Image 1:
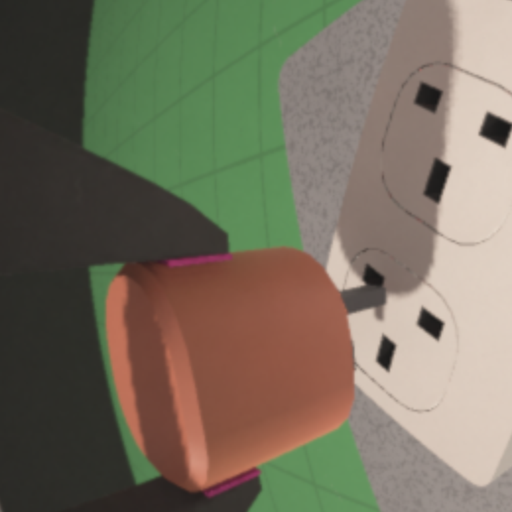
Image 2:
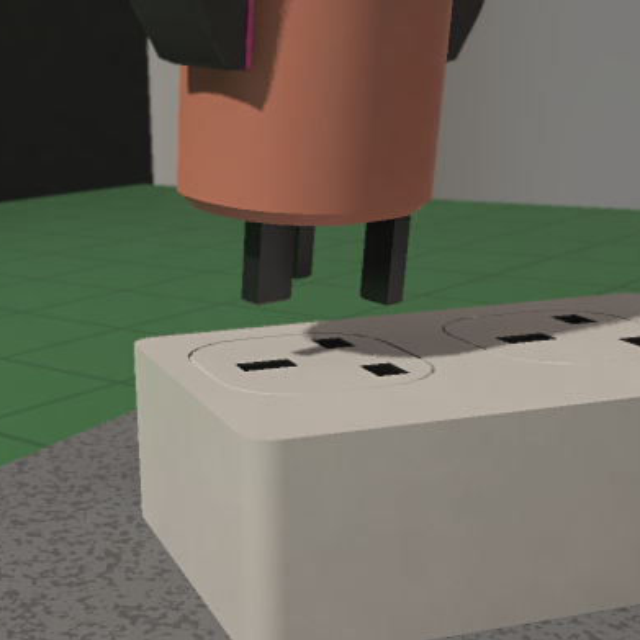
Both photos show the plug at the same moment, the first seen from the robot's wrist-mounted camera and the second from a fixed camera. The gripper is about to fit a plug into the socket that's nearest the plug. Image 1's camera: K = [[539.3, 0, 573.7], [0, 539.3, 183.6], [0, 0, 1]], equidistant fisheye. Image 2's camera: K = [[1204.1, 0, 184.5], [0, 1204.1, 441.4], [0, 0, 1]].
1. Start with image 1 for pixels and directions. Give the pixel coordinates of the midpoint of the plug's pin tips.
[348, 325]

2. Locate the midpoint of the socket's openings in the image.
[391, 330]

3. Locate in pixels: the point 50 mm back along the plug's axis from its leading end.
[176, 373]

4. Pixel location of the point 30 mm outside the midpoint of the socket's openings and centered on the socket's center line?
[299, 357]

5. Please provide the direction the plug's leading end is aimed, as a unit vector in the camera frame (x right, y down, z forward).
[0.36, 0.00, 0.93]

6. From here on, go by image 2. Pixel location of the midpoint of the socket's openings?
[307, 360]

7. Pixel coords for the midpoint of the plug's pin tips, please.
[297, 295]

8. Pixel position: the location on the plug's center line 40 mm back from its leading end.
[313, 56]

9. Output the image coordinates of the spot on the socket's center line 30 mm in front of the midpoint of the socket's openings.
[306, 185]

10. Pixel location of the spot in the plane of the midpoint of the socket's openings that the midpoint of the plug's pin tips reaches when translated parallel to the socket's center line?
[297, 353]

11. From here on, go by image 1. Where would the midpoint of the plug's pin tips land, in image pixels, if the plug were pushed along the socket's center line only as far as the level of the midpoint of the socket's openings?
[378, 317]

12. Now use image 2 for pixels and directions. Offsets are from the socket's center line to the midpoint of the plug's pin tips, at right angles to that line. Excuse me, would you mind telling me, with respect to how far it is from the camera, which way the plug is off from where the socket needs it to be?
Too far from the camera

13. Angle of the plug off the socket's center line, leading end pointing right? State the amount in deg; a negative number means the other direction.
-4

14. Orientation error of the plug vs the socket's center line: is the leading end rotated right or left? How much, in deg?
Left, 4°

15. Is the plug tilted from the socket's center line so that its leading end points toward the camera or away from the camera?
Away

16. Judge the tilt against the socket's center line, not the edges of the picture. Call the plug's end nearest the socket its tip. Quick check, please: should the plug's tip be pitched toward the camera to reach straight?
Yes

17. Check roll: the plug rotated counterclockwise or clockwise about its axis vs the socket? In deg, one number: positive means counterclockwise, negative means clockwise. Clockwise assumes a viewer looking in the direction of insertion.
+24

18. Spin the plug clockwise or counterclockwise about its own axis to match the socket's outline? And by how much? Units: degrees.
Clockwise, 24°

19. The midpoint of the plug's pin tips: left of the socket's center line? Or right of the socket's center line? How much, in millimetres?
Left, 1.7 mm

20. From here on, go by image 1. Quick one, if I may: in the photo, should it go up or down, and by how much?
Down, 4.3 mm

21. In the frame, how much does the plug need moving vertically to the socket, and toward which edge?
4.3 mm, toward the bottom edge

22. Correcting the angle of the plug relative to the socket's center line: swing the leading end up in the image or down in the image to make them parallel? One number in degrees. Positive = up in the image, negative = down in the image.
-2
